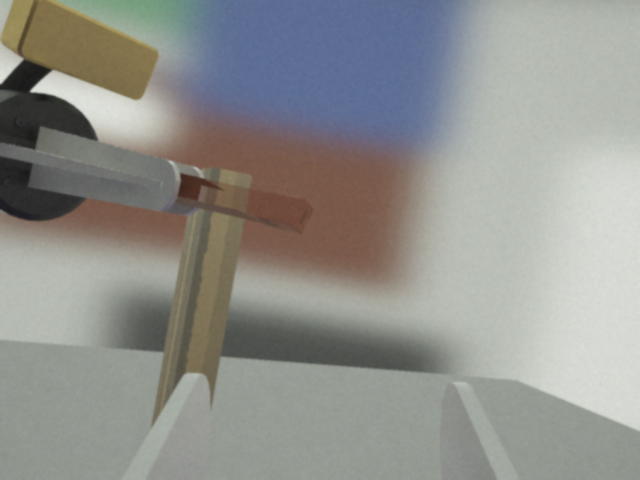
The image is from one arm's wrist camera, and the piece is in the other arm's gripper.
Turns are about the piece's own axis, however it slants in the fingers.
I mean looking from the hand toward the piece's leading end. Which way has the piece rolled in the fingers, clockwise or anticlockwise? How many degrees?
Anticlockwise, 22°
